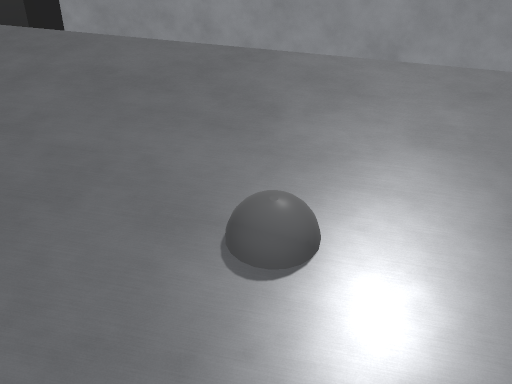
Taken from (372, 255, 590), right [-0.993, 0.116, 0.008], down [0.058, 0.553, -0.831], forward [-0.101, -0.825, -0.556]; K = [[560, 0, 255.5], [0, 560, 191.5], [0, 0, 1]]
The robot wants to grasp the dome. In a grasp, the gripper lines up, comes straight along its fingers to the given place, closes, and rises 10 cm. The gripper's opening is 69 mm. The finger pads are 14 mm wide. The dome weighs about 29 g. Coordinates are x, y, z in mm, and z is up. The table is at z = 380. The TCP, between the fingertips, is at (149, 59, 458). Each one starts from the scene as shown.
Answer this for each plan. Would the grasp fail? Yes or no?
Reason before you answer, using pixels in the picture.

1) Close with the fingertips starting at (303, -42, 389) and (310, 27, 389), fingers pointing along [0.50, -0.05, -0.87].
Open fingertips: (306, 189) and (316, 259)
Their height above the table: 9 mm
Way in: clear.
The fingers overlap it by 8 mm from their tips.
They meet a corner or a slope.
That's too steep for friction to hold.
Answer: Yes

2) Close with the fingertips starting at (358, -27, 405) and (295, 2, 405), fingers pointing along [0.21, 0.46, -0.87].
Open fingertips: (222, 186) and (335, 207)
Their height above the table: 25 mm
Way in: clear.
The fingers overlap it by 4 mm from their tips.
They meet a corner or a slope.
That's too steep for friction to hold.
Answer: Yes
